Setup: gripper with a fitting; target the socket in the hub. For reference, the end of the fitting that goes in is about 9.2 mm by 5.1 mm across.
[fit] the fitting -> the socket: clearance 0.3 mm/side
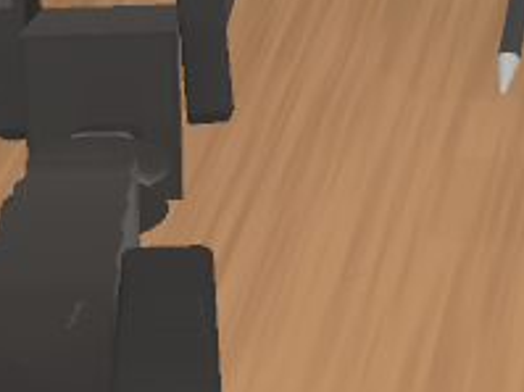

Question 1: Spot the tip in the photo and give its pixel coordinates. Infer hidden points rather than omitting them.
(101, 150)
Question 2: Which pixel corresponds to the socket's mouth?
(109, 143)
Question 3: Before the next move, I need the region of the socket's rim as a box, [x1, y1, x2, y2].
[74, 123, 144, 163]
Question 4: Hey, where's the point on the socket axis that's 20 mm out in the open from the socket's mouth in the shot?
(96, 197)
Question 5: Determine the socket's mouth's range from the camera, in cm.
12.9 cm
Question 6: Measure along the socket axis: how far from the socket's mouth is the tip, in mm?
9.3 mm
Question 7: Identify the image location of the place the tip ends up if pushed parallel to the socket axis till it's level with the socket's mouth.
(107, 128)
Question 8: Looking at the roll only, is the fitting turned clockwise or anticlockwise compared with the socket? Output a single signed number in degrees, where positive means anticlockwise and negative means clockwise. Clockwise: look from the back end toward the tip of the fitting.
0
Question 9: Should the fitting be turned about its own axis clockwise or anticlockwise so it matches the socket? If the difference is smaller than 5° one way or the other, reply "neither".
neither
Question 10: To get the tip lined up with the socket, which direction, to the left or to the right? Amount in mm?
right, 0.8 mm
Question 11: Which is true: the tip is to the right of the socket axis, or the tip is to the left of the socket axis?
left
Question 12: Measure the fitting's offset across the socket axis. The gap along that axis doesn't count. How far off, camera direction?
2.1 mm too close to the camera.
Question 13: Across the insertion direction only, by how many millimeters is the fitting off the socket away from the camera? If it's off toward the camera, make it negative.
-2.1 mm
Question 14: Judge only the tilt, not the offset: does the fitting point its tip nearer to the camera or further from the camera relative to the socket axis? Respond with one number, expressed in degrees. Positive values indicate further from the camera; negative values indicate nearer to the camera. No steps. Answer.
3
